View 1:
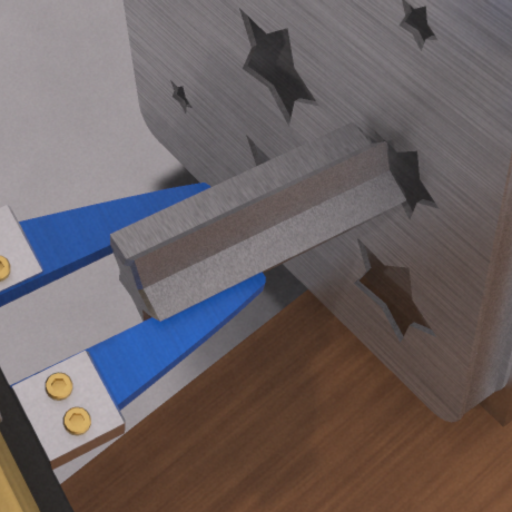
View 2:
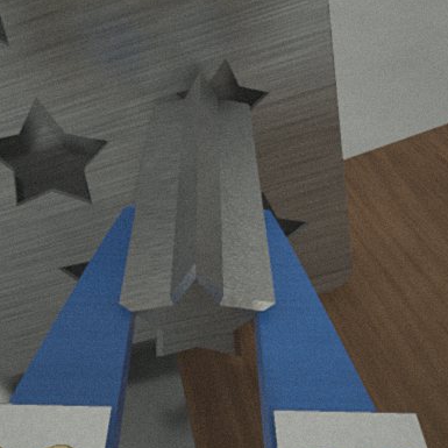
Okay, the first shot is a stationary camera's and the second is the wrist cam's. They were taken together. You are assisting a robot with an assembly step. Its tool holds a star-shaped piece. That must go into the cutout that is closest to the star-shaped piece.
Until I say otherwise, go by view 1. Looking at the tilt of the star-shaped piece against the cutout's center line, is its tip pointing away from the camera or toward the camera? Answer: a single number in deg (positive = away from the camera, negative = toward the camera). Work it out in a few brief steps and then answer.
If it were straight, the star-shaped piece would be seen about 62° from end-on
It's seen about 66° from end-on
Its rear end leans 66 - 62 = 4° away from the camera, so its tip points toward the camera
Answer: -4
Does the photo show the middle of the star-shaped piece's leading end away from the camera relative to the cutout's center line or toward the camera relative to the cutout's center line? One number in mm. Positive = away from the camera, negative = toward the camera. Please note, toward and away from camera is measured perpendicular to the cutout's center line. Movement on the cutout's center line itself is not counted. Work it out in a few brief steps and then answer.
View 1: tip at [379, 167], cutout at [402, 176]
View 2: tip at [201, 117], cutout at [221, 107]
Let g be the gap along the axis, d the offset away from view 1's camera, and s the offset downward in view 1
s ≈ -4.5 mm
In view 1 it looks 3.0 mm out along the axis: 0.88 g + 0.48 d = 3.0
In view 2 it looks -5.3 mm across the axis (right is positive): -0.59 d + 0.81 s = -5.3
Solving: g = 1.9 mm, d = 2.8 mm
Answer: 2.8
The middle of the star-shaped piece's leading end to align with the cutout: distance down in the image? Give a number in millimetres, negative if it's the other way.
4.5
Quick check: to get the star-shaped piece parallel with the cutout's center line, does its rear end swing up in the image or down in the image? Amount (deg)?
down, 6 degrees
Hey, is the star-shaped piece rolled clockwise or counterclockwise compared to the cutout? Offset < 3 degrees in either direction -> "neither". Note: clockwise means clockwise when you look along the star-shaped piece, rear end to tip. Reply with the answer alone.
counterclockwise
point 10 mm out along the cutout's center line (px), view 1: [367, 198]
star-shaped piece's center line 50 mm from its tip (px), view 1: [182, 261]
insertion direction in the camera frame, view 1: [0.80, -0.50, 0.34]
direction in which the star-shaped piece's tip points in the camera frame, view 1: [0.87, -0.42, 0.26]
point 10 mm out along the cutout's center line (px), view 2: [227, 126]
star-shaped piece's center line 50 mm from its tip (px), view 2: [198, 265]
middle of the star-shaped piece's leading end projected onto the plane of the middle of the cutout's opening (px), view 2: [200, 113]
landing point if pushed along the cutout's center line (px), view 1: [386, 163]
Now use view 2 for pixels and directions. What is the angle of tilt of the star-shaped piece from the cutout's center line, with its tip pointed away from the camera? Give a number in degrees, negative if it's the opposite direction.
0
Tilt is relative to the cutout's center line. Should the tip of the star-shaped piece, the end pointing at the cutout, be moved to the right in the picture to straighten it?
No
